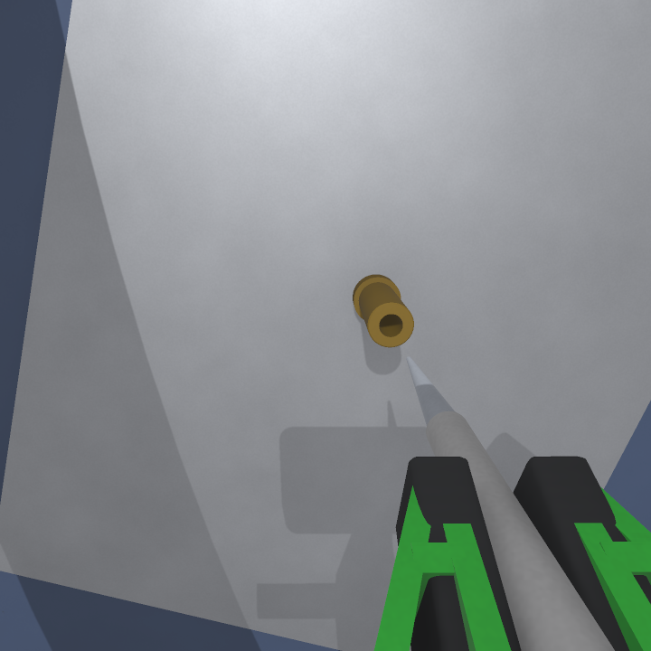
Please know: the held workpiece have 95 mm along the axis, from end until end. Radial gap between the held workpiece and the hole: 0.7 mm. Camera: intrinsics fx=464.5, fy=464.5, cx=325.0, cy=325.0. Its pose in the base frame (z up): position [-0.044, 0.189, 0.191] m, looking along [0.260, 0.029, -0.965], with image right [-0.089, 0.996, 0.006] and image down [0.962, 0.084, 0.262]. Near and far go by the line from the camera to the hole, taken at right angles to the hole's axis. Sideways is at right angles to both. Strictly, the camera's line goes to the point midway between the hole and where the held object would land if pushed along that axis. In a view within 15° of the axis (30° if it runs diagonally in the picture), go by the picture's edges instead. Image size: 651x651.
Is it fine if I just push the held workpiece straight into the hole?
Yes. It's lined up and straight, so guide it straight in.
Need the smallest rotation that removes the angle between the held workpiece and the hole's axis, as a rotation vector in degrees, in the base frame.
[0, 0, 0]
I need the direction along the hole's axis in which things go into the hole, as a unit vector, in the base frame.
[0.00, 0.00, -1.00]
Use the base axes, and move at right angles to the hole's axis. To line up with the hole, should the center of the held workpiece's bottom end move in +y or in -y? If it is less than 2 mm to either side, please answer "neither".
neither
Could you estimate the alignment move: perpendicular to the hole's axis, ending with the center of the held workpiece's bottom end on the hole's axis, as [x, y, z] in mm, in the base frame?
[-0.1, 0.0, 0.0]
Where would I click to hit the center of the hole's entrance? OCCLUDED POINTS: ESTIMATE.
(391, 325)
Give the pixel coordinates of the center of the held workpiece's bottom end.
(408, 358)
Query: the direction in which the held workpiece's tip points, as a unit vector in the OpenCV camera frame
[-0.01, -0.26, 0.96]
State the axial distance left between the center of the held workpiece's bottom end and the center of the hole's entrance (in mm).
32 mm
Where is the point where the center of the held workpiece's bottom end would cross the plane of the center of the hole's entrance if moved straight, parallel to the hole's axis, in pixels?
(390, 326)
